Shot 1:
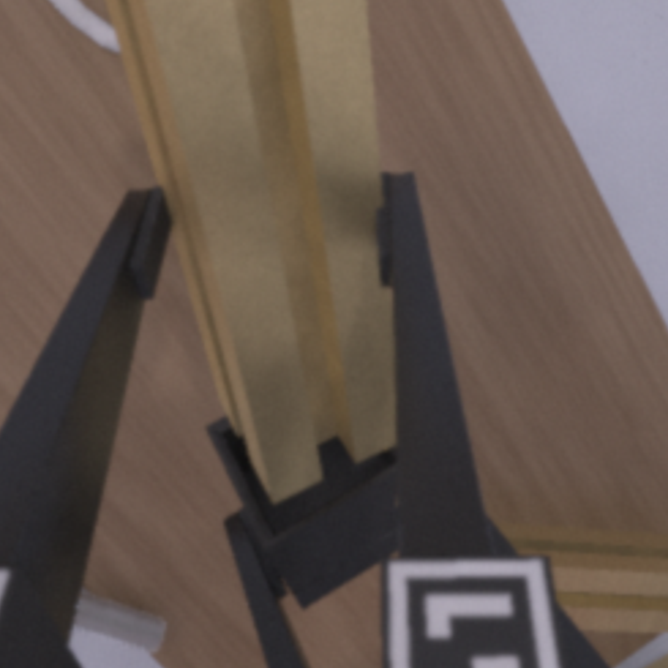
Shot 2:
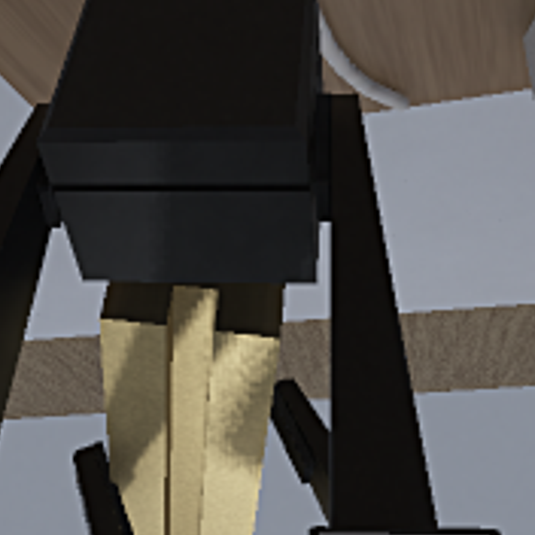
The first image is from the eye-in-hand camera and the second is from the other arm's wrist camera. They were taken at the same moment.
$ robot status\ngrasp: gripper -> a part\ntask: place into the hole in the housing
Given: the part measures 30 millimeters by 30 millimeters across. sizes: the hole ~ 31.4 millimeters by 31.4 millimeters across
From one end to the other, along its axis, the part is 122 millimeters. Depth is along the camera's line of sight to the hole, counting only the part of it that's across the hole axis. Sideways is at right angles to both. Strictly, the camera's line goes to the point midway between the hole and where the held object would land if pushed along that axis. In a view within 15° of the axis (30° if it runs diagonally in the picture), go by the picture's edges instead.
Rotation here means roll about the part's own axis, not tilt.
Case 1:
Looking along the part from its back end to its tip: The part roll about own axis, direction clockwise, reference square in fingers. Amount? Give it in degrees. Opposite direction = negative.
-28.4

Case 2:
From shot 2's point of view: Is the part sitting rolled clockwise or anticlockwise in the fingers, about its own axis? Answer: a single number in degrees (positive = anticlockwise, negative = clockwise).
-28.4

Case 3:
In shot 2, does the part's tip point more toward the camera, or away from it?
toward

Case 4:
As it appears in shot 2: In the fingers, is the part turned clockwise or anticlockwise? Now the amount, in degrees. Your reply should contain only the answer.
clockwise, 28.4 degrees

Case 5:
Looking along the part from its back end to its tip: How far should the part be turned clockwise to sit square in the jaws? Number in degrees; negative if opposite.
28.4
